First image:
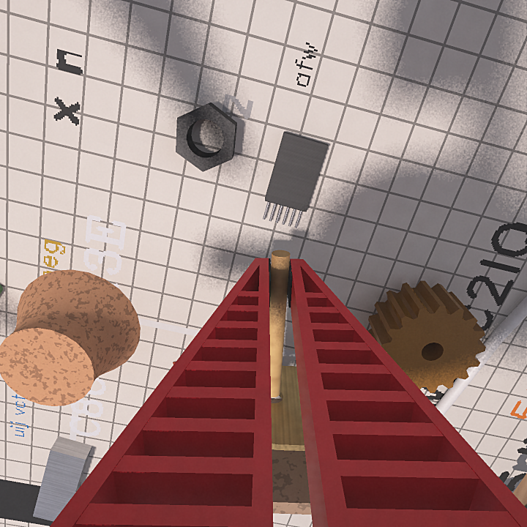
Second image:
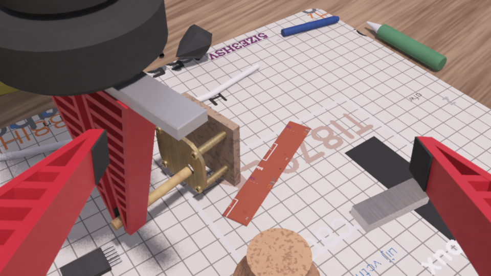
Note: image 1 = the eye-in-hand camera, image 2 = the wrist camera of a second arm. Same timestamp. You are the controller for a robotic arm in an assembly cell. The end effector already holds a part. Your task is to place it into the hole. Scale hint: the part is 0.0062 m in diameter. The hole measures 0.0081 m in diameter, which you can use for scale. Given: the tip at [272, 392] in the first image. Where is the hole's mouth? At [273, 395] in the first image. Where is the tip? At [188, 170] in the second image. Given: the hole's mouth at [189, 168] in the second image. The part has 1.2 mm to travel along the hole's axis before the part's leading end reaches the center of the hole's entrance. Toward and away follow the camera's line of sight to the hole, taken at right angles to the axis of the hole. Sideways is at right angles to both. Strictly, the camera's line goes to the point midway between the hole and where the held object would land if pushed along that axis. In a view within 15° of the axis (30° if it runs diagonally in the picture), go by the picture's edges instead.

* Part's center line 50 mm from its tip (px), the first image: [279, 275]
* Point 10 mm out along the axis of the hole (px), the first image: [274, 375]
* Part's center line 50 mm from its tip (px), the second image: [124, 217]
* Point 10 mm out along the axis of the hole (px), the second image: [177, 177]
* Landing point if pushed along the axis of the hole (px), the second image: [189, 169]
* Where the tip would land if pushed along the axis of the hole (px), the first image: [272, 394]
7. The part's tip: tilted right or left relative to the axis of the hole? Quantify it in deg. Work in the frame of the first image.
0°
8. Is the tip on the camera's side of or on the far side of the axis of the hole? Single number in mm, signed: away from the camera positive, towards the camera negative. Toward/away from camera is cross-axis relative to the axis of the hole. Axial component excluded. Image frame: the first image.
0.7
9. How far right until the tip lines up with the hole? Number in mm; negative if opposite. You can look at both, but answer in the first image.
0.4
